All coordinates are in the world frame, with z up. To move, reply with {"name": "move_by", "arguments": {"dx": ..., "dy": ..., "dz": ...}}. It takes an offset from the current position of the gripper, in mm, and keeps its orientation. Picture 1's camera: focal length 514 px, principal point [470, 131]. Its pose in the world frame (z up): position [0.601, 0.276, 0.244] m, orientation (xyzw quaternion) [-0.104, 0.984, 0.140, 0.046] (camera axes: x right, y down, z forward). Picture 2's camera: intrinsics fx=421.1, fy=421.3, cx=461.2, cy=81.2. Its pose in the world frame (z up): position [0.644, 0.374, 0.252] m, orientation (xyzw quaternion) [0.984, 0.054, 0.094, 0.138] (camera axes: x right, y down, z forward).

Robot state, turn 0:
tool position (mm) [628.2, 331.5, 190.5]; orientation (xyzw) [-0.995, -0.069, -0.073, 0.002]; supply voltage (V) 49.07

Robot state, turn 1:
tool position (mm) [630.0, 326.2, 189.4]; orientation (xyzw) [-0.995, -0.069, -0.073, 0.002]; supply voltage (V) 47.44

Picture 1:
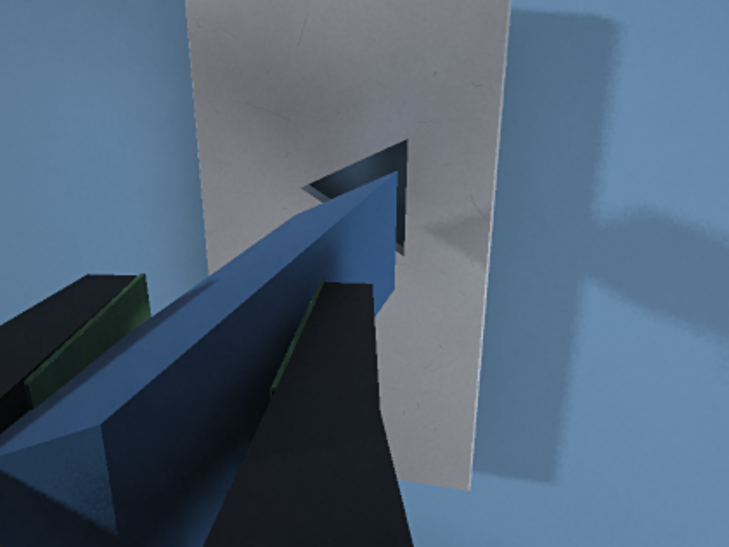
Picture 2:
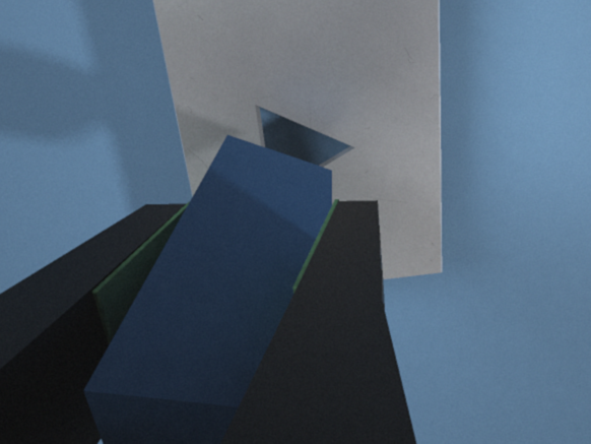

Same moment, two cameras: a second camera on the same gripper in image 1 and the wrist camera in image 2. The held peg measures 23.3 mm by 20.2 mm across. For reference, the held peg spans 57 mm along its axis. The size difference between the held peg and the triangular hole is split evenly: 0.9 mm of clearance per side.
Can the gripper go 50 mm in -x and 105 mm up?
{"name": "move_by", "arguments": {"dx": -50.0, "dy": 0.0, "dz": 105.0}}
